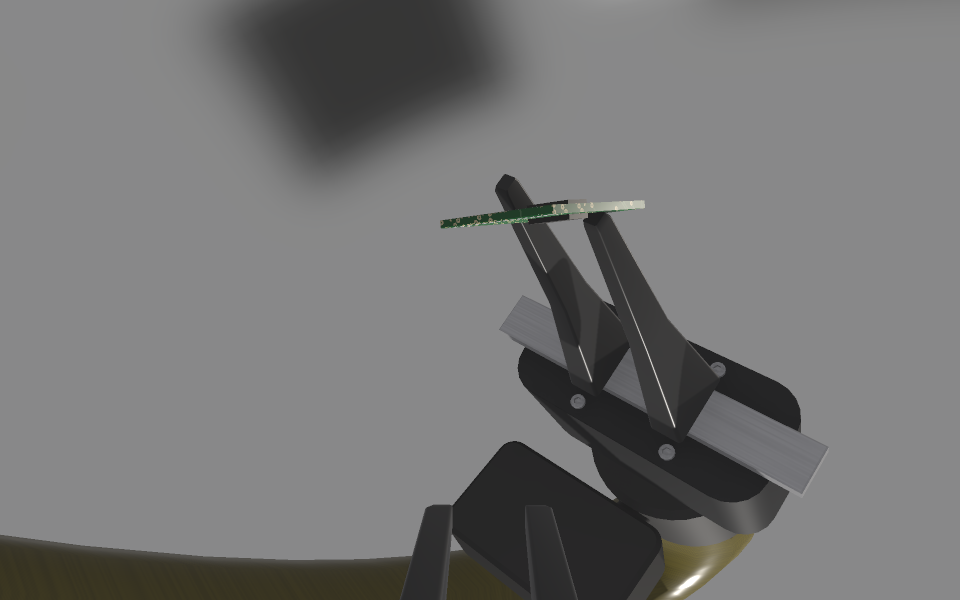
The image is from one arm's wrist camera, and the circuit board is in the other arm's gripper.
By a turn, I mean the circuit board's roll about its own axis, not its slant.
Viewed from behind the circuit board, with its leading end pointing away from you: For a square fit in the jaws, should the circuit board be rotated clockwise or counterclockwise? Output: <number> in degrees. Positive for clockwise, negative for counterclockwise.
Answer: -25
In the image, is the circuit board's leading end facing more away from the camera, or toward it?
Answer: toward
